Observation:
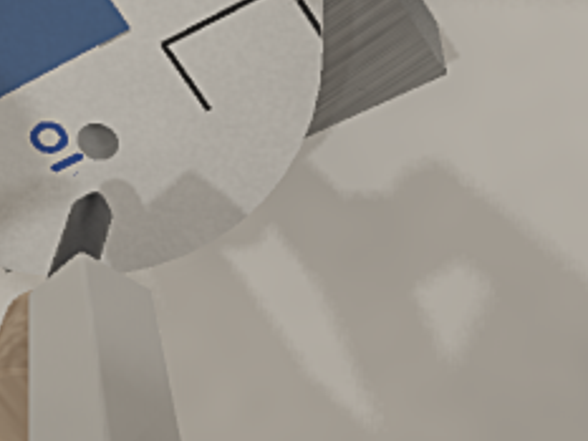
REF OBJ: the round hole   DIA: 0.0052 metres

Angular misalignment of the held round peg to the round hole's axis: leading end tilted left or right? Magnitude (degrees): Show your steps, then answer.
Leading end at x=95, y=199
30 mm back along its center line: x=37, y=380
If it were straight, that would be at x=37, y=380
The difference has a component of 0.0 px right
At about 10.63 px/mm, that's 0.0 / 10.63 = 0.0 mm
Its tail end leans asin(0.0 / 30) = 0° that way
Answer: 0°
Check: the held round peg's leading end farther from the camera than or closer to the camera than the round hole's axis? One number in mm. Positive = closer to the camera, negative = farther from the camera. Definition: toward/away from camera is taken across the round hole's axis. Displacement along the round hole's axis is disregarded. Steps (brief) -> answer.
Leading end at x=95, y=199, round hole at x=97, y=141
Gap along the axis ≈ 6.1 mm
Pushed straight in, it lands at x=105, y=171
Its miss has a component of 25.3 px farther from the camera
Scale that way ≈ 6.84 px/mm
Offset = 25.3 / 6.84 = 3.7 mm
Answer: -3.7
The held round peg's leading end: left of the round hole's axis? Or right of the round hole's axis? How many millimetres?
right, 2.0 mm
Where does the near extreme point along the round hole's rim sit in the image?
x=103, y=124
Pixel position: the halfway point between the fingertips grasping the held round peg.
x=29, y=342
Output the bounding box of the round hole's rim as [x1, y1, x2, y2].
[76, 123, 119, 160]
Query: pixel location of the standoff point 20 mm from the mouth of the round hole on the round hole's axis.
x=63, y=240
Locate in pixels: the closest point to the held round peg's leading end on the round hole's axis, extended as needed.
x=88, y=169
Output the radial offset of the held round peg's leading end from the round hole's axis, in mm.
4.2 mm
